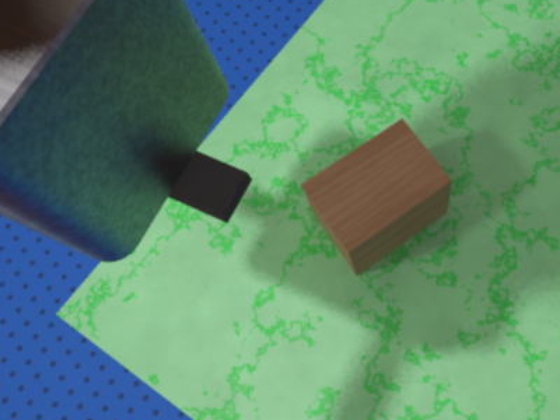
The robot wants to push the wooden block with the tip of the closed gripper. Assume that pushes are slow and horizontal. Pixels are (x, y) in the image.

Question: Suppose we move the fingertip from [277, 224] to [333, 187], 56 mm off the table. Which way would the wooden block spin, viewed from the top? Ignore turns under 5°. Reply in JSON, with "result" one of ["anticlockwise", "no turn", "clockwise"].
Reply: {"result": "clockwise"}
